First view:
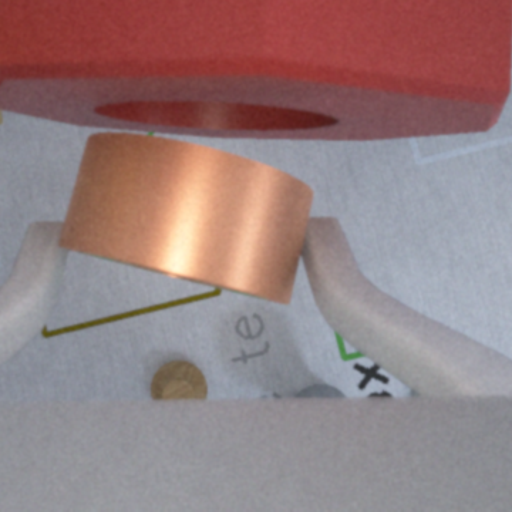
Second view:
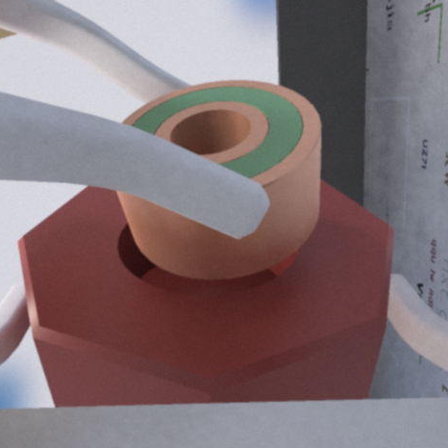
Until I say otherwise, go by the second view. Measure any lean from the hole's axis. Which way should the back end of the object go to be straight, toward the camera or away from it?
Away from the camera, by 11.3°.
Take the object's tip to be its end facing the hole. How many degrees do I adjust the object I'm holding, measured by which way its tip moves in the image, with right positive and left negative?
-7.5°
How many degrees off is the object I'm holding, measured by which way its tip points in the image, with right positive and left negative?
7.5°
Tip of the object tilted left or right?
Right
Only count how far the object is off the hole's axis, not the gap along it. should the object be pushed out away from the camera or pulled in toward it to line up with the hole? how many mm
pushed out away from the camera, 1.9 mm
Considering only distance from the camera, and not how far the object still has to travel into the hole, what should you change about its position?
Move it farther from the camera
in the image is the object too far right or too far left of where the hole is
too far right
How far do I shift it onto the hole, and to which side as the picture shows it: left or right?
3.5 mm to the left
